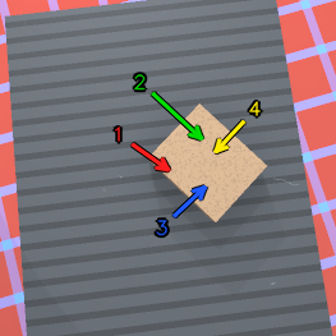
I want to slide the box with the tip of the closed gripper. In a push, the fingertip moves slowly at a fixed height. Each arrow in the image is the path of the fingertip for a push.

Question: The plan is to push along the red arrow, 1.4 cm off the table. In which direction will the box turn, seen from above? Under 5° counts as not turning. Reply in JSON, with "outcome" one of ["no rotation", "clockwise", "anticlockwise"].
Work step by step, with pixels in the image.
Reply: The push goes from (133, 144) to (167, 169).
In the image, it goes mostly right.
The center of mass is at (205, 163).
The push's line passes below the center of mass.
Pushing right, below the center of mass, turns it counterclockwise.
Answer: {"outcome": "anticlockwise"}
